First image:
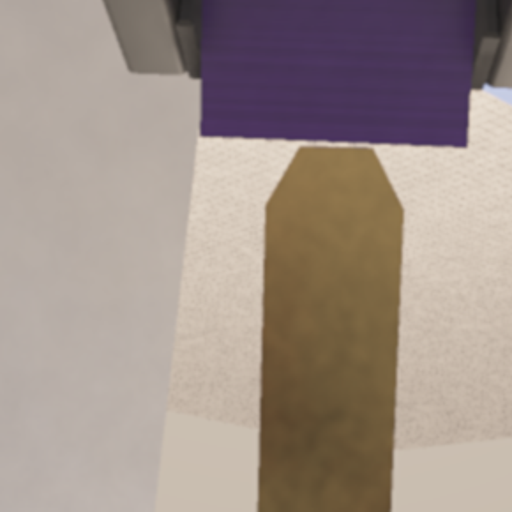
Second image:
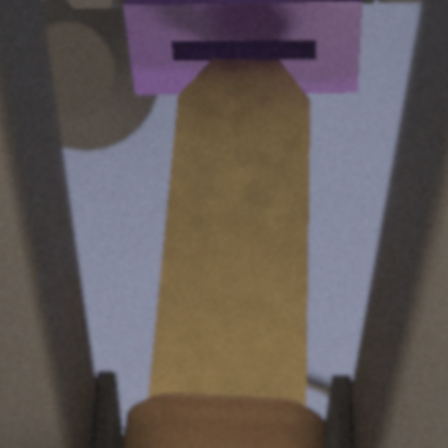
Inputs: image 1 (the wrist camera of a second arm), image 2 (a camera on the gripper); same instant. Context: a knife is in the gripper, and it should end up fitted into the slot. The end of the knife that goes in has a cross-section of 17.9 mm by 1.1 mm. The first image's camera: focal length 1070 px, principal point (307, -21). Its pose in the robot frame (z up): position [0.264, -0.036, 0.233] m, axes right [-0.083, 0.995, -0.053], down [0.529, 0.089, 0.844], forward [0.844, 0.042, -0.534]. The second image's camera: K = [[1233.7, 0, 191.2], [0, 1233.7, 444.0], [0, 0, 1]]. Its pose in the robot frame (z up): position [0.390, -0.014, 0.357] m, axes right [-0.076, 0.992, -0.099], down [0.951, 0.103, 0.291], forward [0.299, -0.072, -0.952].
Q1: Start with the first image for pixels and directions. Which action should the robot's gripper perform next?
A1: Turn the knife 3° counterclockwise, as seen from its rear end. Then push it straight in.
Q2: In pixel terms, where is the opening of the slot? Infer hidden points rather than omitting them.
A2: (333, 126)
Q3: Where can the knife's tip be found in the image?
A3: (336, 146)
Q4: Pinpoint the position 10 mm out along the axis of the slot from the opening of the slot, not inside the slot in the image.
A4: (331, 201)
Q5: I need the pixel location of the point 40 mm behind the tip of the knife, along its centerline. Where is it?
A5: (326, 440)
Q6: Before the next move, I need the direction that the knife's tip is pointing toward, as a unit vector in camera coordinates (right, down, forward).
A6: [0.03, -0.99, -0.13]
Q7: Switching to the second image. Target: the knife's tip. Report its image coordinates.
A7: (246, 60)
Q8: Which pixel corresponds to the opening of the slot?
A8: (243, 50)
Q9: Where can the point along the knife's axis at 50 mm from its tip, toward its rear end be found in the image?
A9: (230, 346)
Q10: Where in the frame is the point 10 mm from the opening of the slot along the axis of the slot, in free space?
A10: (240, 99)
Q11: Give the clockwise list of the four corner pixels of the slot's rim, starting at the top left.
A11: (170, 41), (317, 39), (316, 59), (172, 61)
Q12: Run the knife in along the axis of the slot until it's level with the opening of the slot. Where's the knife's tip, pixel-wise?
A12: (247, 48)
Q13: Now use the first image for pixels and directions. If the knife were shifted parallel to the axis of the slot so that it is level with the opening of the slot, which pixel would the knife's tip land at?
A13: (337, 126)
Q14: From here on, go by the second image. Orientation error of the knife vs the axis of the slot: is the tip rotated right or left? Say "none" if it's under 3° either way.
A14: none
